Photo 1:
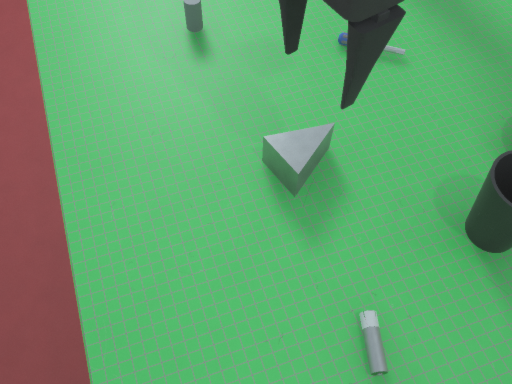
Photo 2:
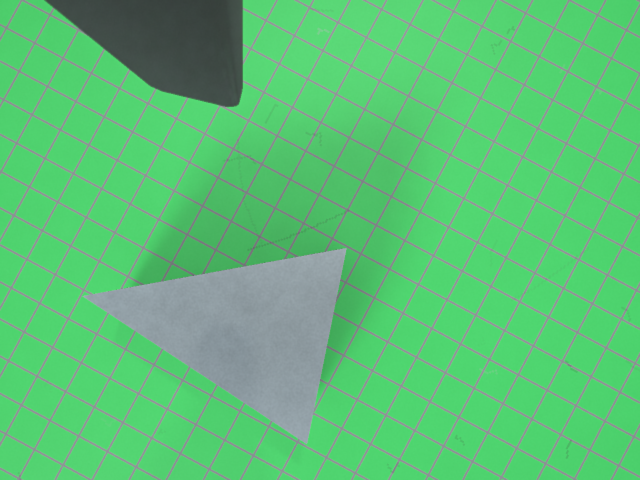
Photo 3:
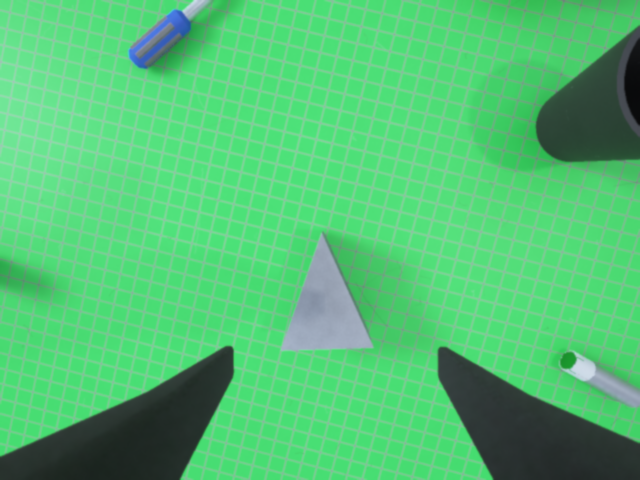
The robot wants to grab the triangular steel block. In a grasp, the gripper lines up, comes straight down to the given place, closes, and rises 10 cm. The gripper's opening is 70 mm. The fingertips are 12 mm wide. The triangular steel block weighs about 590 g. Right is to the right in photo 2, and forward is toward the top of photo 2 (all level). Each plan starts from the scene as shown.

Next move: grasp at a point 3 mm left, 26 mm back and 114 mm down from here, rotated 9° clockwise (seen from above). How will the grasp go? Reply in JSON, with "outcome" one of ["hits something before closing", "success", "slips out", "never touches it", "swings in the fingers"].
{"outcome": "hits something before closing"}

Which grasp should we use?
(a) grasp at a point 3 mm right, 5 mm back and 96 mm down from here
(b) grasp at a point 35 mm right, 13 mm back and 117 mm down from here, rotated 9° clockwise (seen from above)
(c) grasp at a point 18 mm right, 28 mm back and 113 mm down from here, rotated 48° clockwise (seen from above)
(a)

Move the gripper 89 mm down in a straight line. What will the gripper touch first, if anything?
Nothing

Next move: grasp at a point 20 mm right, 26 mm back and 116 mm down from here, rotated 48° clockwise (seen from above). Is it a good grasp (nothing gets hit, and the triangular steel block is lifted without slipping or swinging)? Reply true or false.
false

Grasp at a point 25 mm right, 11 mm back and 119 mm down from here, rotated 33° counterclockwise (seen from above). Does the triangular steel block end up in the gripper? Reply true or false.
false

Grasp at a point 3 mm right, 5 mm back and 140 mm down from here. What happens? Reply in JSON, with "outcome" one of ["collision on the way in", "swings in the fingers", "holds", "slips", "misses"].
{"outcome": "collision on the way in"}
